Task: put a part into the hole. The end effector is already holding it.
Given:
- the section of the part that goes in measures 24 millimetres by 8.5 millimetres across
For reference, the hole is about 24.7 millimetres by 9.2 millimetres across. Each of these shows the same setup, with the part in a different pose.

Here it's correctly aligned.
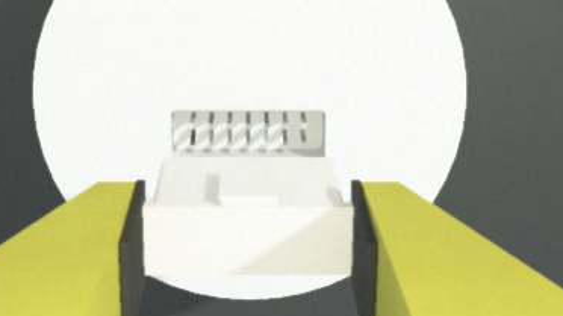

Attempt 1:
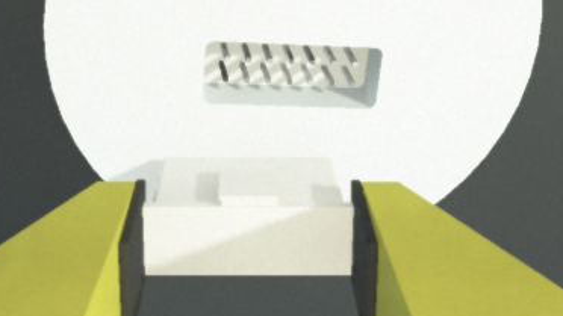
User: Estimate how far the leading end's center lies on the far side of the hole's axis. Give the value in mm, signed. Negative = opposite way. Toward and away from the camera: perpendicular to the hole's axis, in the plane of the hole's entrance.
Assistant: +12.0
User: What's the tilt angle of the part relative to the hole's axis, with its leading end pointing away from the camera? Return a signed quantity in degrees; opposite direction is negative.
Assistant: +8.6
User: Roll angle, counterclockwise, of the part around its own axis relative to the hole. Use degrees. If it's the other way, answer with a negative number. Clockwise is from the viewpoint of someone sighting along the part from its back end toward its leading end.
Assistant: +4.3
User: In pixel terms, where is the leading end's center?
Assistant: (248, 185)
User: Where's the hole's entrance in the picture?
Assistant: (292, 75)

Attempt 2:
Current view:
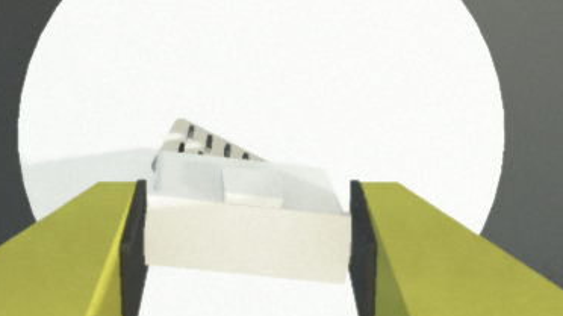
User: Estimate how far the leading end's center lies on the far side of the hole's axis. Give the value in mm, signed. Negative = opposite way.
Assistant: 0.0
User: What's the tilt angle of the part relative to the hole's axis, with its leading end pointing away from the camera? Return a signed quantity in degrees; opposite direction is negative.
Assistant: +1.2
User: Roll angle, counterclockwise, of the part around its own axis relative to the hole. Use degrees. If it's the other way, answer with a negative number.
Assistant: +20.6
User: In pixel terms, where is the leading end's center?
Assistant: (240, 187)
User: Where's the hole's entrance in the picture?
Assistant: (240, 181)
